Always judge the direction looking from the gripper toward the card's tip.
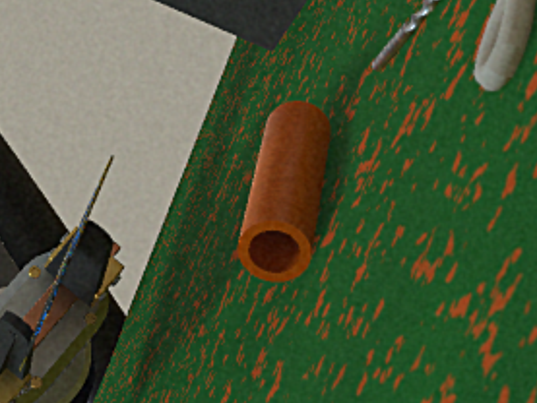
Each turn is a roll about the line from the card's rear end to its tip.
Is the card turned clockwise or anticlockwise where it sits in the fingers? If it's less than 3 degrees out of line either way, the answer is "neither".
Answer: Clockwise

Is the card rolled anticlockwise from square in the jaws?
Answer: No
